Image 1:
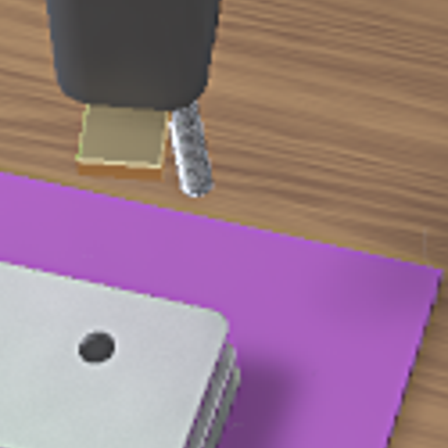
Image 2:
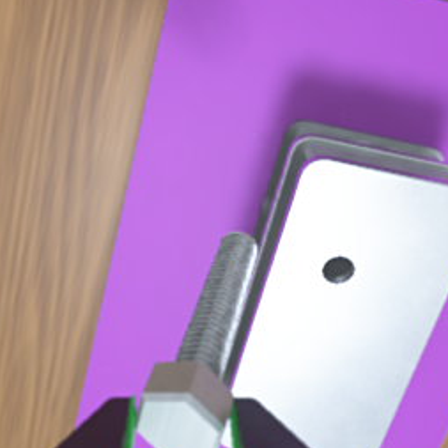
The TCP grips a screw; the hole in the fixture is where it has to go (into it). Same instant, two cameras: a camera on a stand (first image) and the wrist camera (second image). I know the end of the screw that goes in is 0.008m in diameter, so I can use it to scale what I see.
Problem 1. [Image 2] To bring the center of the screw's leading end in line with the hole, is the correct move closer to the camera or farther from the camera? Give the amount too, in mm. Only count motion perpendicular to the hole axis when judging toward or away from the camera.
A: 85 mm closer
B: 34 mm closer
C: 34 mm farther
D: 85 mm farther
C
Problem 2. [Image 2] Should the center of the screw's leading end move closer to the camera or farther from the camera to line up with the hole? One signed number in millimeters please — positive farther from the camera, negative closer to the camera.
34
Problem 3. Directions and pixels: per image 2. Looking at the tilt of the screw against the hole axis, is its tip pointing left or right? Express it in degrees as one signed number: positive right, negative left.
16
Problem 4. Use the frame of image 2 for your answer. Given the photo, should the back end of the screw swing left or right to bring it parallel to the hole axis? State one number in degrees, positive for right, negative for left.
16
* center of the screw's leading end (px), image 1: [197, 187]
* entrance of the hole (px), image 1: [96, 347]
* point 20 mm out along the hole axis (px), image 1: [82, 308]
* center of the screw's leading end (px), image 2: [238, 246]
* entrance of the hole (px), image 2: [338, 270]
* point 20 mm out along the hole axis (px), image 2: [359, 320]
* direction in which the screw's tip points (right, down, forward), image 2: [0.28, -0.37, 0.89]
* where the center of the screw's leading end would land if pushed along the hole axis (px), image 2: [228, 183]
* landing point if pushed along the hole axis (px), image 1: [212, 246]
